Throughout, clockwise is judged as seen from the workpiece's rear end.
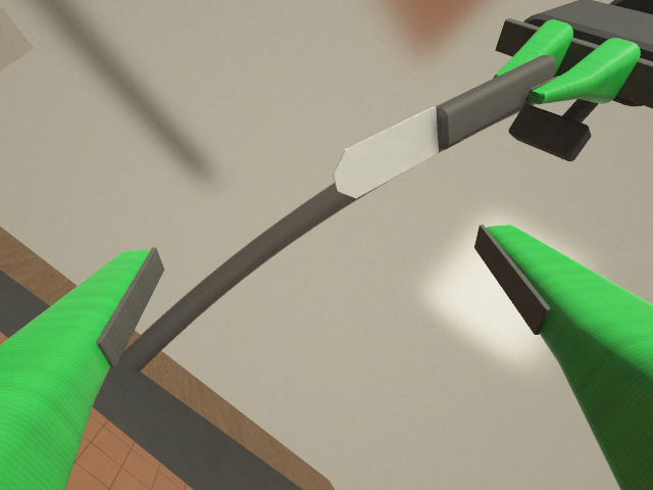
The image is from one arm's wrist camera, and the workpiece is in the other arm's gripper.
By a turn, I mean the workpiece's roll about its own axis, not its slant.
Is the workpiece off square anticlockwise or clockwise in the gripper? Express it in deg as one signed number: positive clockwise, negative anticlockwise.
+19
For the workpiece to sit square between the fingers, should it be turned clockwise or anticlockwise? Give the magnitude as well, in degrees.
19 deg anticlockwise
